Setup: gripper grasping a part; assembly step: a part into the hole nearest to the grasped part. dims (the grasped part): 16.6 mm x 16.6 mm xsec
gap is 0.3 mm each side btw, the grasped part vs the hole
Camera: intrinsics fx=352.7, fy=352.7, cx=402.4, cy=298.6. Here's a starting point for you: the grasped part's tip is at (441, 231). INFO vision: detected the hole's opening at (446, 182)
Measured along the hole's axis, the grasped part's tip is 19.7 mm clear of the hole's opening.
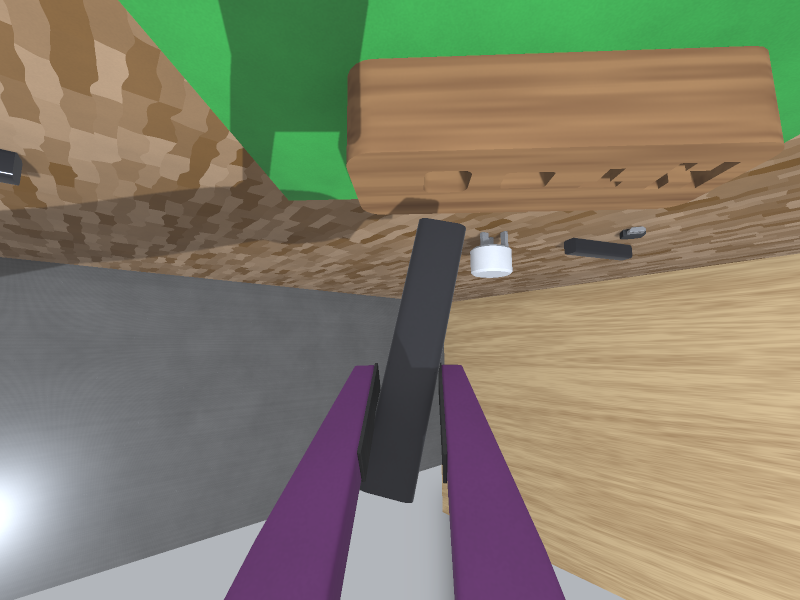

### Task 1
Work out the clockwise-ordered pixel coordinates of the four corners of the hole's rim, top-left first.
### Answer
(424, 171), (473, 170), (466, 191), (423, 192)
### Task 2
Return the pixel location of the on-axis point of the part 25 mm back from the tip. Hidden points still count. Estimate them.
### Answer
(427, 297)
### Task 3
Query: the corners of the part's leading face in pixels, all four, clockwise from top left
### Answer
(418, 216), (467, 224), (462, 244), (419, 236)
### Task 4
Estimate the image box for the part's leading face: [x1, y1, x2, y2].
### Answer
[418, 216, 467, 244]
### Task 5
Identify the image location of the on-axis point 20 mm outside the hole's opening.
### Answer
(448, 234)
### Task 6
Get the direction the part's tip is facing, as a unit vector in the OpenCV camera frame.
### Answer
[0.22, -0.95, 0.22]
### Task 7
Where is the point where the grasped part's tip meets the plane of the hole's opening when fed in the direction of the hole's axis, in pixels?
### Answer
(440, 179)
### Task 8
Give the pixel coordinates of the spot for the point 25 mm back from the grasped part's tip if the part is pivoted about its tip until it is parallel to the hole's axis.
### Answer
(443, 299)
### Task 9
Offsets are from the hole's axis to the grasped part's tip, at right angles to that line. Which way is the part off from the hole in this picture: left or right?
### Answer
left
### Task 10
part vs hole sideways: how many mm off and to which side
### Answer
2.3 mm, left
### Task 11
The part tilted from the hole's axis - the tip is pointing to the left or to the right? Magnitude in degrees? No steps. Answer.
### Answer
12.3° right
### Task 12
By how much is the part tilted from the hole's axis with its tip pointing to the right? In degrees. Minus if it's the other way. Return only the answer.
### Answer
12.3
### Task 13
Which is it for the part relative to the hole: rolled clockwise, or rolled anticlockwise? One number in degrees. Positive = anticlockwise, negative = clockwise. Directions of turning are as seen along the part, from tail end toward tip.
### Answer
2.6
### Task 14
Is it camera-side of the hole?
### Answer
Yes.
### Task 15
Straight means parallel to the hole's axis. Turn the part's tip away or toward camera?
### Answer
toward
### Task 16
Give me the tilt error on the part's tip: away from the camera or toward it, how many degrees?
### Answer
Away from the camera, 6.6°
